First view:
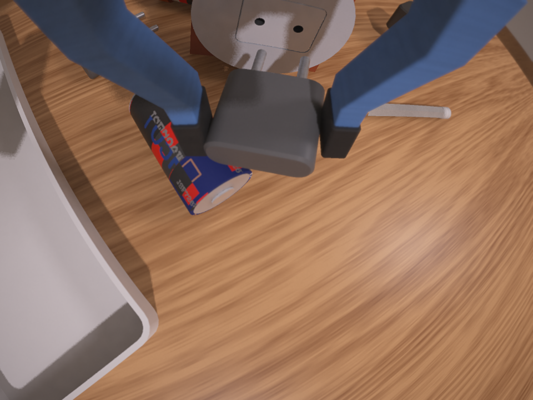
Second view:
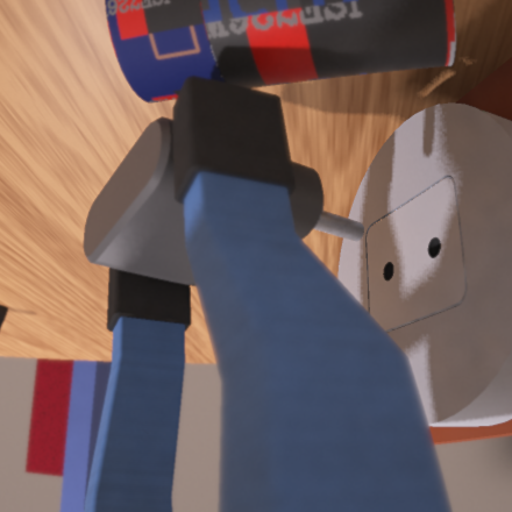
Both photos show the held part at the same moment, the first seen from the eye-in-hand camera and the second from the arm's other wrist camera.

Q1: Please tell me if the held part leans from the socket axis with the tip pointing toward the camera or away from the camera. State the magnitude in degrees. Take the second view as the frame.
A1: away, 10°

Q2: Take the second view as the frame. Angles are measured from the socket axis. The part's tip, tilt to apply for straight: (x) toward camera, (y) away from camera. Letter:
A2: x

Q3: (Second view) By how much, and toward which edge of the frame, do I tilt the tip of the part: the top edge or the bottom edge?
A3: 5° toward the top edge

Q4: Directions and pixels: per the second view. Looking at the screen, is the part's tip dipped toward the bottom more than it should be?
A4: Yes

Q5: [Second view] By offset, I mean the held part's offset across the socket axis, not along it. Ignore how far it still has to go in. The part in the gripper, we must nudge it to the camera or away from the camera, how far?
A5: To the camera, 1 mm.

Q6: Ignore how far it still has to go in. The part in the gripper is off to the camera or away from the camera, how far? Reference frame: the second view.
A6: Away from the camera, 1 mm.

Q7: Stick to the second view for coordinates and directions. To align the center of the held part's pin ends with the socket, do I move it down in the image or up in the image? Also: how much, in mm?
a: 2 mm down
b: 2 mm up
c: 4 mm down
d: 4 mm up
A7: b

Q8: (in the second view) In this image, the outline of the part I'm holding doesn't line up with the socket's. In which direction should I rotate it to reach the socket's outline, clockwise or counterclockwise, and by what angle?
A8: Clockwise, 12°.

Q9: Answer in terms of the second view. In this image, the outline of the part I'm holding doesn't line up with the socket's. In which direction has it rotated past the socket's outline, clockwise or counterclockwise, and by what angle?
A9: Counterclockwise, 12°.
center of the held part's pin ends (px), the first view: (283, 55)
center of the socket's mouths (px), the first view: (279, 25)
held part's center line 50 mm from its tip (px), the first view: (259, 153)
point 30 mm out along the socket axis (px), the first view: (280, 69)
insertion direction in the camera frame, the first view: [0.01, -0.95, 0.30]
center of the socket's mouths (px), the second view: (410, 260)
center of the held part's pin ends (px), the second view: (332, 252)
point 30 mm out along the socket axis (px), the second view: (304, 241)
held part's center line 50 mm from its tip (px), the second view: (134, 197)
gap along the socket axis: 22 mm
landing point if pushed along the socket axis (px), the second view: (407, 265)
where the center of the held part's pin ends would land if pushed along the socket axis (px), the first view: (282, 24)

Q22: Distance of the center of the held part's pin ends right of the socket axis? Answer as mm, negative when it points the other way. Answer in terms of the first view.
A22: 2
